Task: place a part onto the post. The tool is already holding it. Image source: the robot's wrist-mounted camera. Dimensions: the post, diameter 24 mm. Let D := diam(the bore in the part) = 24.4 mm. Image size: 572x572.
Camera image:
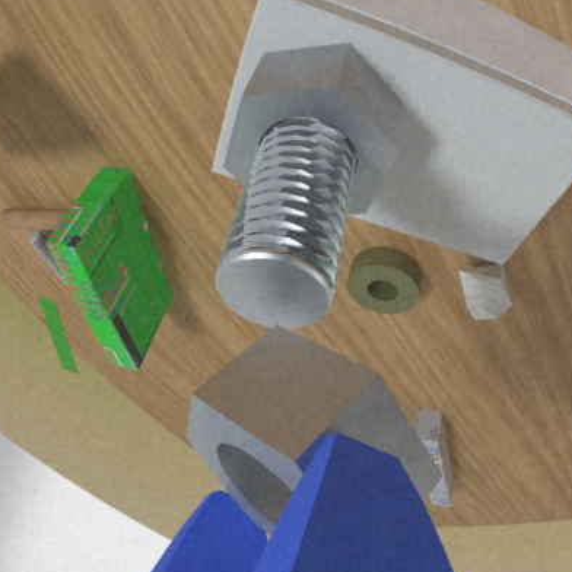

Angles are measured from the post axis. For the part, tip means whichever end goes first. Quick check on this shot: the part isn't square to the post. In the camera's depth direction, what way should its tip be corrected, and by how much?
Toward the camera, 5°

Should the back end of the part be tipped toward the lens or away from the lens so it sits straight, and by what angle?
Away from the lens, 5°

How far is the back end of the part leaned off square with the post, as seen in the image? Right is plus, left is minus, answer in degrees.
-34°

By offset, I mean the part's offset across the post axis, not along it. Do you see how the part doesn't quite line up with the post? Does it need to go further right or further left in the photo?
It needs to go further left.

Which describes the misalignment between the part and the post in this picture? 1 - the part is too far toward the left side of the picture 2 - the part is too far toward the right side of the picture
2

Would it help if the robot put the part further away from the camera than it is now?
No

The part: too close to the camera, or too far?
Too far

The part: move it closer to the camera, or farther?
Closer
